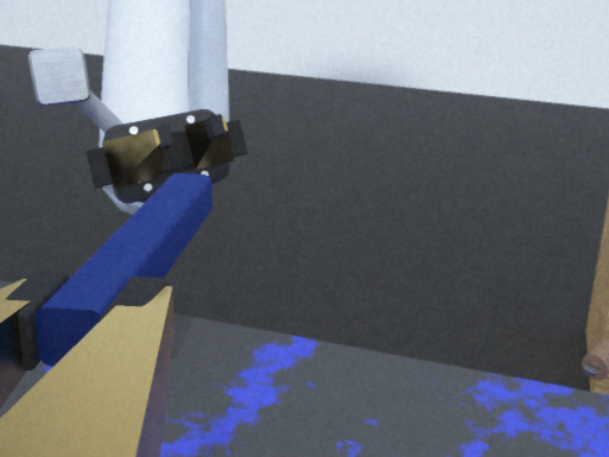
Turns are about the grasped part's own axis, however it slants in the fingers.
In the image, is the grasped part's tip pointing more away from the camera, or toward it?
Away
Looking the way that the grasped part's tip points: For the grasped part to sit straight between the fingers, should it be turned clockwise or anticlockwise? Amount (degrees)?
0°
